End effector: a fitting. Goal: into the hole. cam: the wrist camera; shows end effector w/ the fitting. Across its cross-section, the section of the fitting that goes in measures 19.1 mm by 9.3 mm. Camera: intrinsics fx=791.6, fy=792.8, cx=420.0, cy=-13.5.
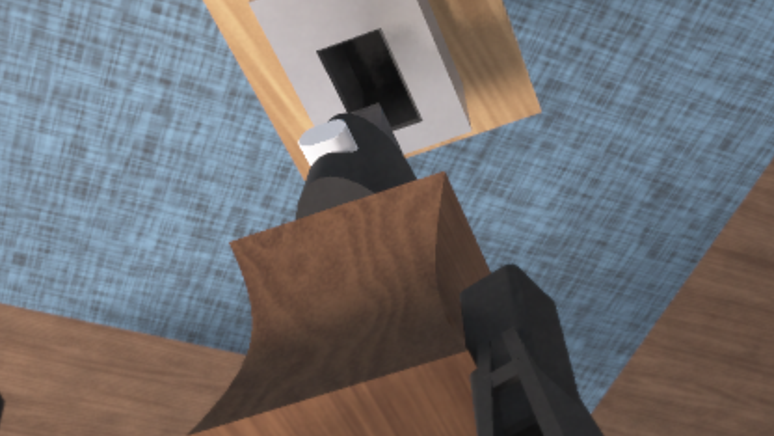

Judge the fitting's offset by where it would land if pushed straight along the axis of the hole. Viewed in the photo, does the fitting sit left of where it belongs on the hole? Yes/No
No

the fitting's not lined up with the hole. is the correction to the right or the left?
to the left
